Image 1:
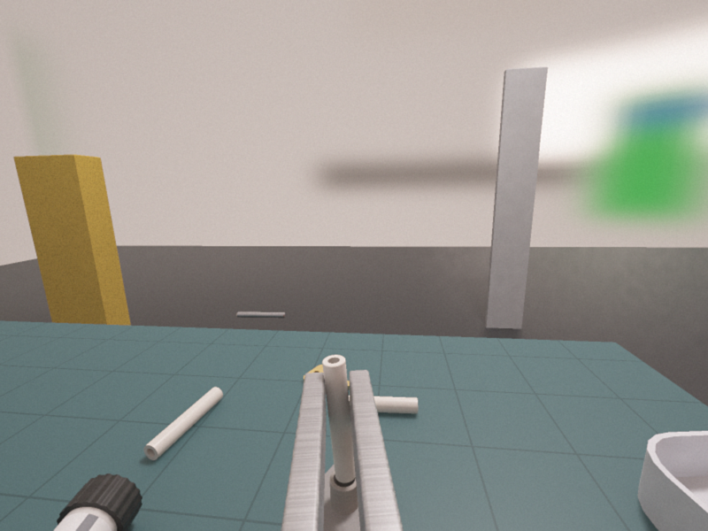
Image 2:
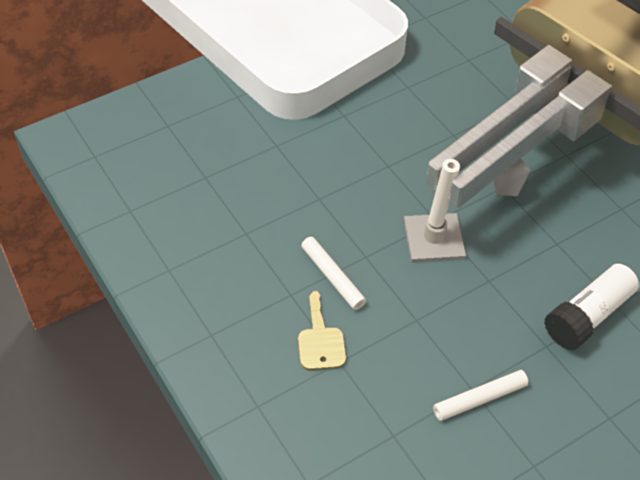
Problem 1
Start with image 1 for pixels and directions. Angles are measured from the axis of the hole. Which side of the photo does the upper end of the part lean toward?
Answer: The left.
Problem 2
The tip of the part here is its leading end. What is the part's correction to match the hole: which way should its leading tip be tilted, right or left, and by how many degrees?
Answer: Left, 4 degrees
